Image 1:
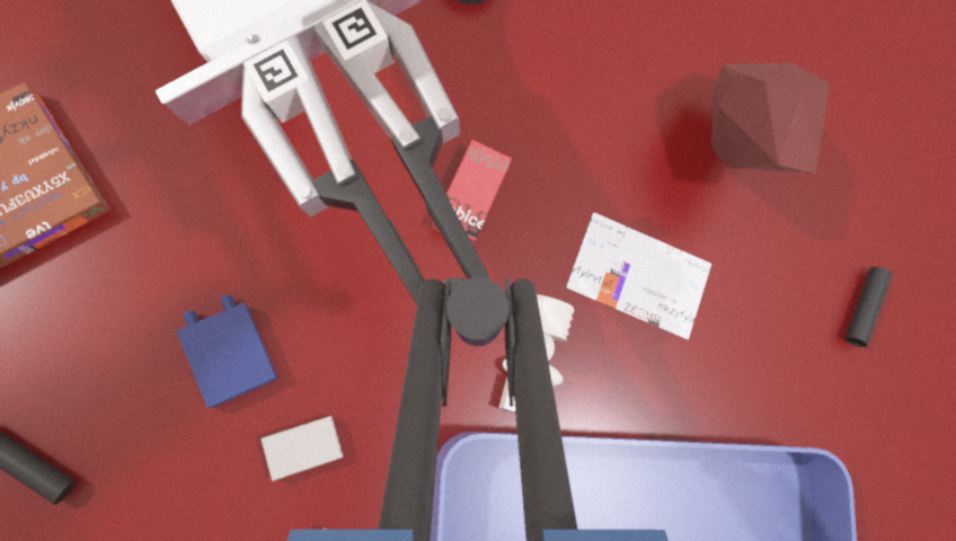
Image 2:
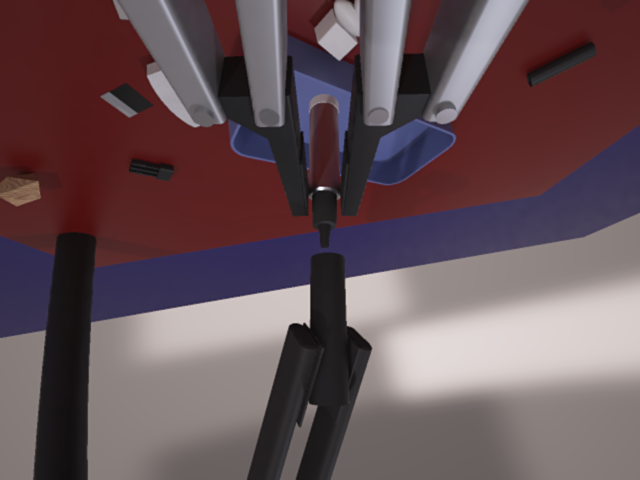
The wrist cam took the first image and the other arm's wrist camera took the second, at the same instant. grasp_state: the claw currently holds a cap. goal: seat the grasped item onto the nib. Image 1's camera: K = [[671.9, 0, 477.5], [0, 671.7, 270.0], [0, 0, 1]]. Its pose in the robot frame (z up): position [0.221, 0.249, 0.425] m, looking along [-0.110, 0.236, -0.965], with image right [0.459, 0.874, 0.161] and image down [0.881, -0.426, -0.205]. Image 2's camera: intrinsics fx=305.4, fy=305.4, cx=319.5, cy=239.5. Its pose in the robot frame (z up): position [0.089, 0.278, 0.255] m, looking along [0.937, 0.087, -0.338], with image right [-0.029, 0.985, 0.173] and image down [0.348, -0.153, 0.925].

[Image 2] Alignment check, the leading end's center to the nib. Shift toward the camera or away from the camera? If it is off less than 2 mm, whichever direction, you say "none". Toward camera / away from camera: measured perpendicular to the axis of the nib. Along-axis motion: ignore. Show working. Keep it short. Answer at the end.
Leading end at (327, 257), nib at (324, 246)
Gap along the axis ≈ 0.2 mm
Pushed straight on, it lands at (327, 257)
Its miss has a component of 10.7 px away from the camera
Scale that way ≈ 0.81 px/mm
Offset = 10.7 / 0.81 = 13.2 mm
=> Toward
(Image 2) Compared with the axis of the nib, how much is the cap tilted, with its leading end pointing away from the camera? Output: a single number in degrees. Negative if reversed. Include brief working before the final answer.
If it were straight, the cap would be seen about 72° from end-on
It's seen about 72° from end-on
Its back end leans 72 - 72 = 0°
=> 0
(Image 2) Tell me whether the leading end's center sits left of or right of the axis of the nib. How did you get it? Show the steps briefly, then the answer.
Leading end at (327, 257), nib at (324, 246)
Gap along the axis ≈ 0.2 mm
Pushed straight on, it lands at (327, 257)
Its miss has a component of 2.7 px right
Scale that way ≈ 2.49 px/mm
Offset = 2.7 / 2.49 = 1.1 mm
=> Right
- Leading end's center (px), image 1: (477, 323)
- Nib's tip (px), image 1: (453, 288)
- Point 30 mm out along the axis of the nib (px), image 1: (449, 275)
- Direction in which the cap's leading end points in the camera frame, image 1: [0.00, 0.14, 0.99]
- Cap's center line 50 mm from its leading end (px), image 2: (328, 389)
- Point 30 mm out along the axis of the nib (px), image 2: (325, 328)
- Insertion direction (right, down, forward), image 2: [0.00, -0.93, 0.36]
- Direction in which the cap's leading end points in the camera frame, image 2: [0.00, -0.93, 0.36]
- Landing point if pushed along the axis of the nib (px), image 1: (477, 323)
